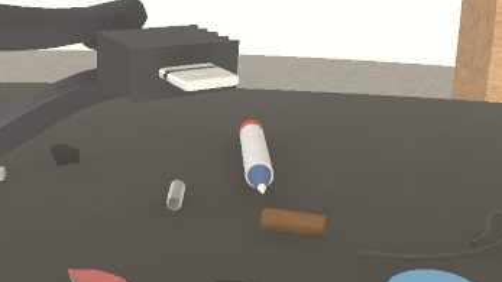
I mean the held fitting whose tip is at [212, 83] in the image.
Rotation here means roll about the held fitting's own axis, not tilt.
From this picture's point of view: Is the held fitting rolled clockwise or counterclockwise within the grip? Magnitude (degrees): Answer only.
clockwise, 24°

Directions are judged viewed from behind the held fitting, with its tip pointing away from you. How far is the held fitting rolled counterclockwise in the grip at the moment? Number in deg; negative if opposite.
24
